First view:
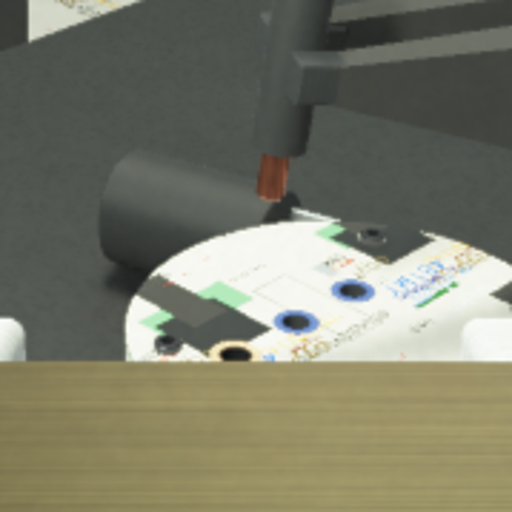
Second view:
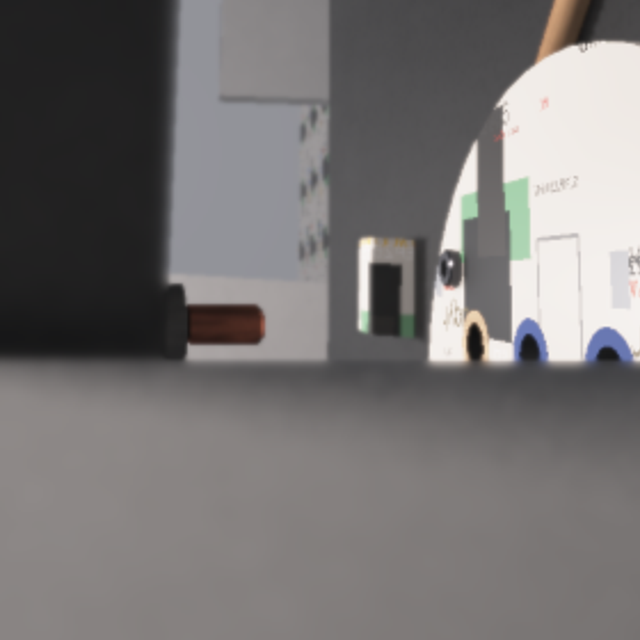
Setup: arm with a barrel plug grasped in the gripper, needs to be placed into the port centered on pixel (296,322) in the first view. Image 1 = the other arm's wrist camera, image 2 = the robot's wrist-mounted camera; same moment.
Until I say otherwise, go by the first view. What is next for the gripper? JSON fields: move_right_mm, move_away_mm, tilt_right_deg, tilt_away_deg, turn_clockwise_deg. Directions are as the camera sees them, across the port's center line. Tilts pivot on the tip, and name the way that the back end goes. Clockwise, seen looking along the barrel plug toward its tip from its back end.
{"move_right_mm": 6.6, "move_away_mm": 5.3, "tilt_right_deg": -6, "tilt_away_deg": -2, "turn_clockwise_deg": 0}
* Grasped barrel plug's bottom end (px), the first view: [269, 196]
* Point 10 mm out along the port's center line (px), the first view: [298, 280]
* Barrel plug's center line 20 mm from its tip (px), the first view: [285, 102]
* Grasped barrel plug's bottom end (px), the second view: [262, 324]
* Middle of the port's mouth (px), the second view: [530, 358]
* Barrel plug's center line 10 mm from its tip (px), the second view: [190, 324]
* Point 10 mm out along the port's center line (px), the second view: [445, 352]
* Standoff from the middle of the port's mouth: 31.5 mm
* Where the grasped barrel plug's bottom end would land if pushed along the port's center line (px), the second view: [502, 340]
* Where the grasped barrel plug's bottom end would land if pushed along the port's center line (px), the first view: [262, 334]
